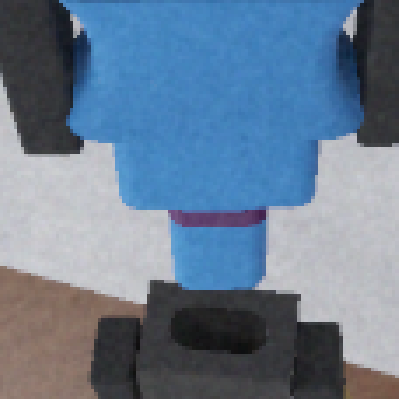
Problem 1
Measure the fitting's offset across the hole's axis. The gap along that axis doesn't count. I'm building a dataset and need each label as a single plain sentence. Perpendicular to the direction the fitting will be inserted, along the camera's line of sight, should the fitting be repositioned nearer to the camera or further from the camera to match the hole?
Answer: It should be repositioned nearer to the camera.
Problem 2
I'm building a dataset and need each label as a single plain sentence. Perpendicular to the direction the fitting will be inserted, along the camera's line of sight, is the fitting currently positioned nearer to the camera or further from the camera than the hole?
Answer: It is positioned further from the camera.
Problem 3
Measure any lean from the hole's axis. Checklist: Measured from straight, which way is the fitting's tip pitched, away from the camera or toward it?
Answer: The tip is pitched 6° toward the camera.
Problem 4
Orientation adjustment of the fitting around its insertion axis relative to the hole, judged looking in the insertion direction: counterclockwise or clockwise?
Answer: clockwise
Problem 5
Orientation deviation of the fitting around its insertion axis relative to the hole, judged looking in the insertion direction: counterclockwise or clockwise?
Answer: counterclockwise
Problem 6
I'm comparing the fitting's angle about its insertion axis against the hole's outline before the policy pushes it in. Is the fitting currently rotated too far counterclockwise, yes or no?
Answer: Yes.
